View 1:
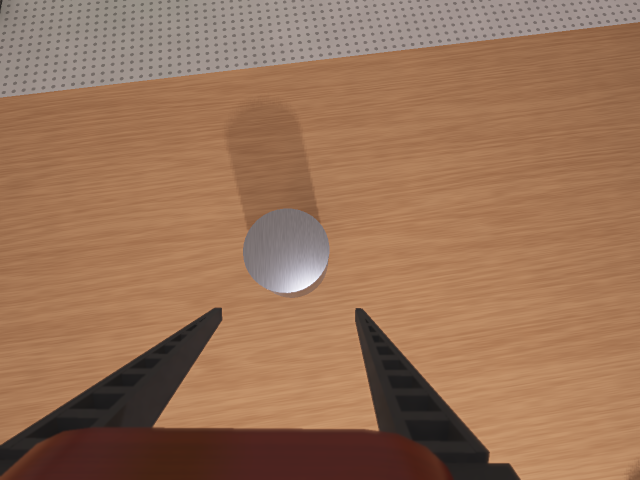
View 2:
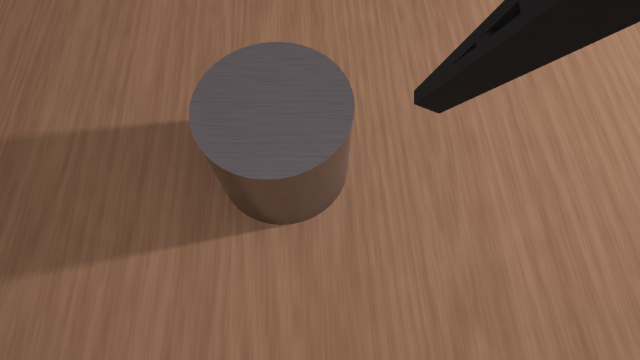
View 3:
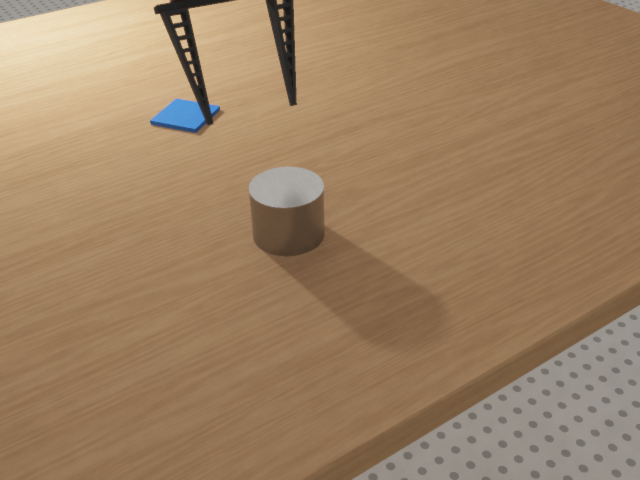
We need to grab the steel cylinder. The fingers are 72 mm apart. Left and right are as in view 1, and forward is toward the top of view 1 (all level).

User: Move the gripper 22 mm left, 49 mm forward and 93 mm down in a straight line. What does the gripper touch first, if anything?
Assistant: The steel cylinder
